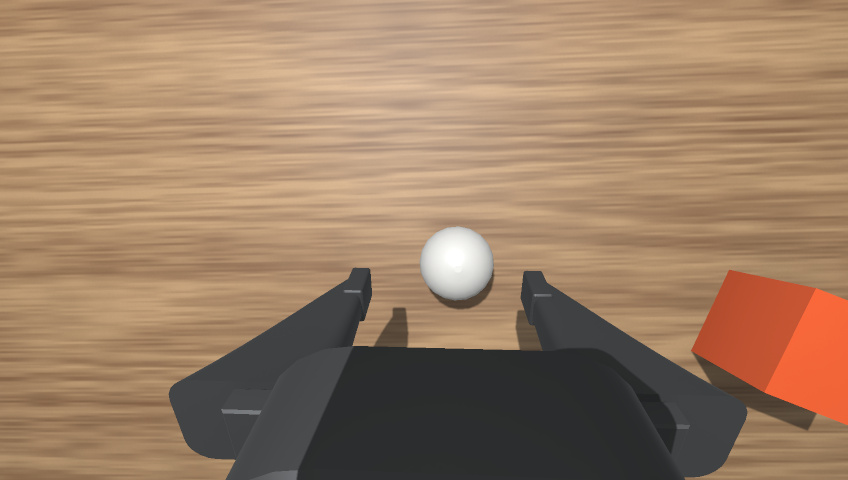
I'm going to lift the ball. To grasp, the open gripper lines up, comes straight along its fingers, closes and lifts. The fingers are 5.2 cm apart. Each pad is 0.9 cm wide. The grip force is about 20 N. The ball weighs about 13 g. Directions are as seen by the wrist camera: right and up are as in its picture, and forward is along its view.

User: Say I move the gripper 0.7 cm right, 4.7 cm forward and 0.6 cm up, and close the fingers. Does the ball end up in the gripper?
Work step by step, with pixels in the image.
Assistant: Open fingertips: (400, 258) and (511, 260)
Their height above the table: 2.1 cm
Way in: clear.
The fingers overlap it by 1.5 cm from their tips.
Width at the pads: 3.3 cm
Once gripped, the pads press on it about 10° from head-on.
Weight: about 13 g
Center of mass: (456, 263)
The pads can hold that.
Answer: Yes.
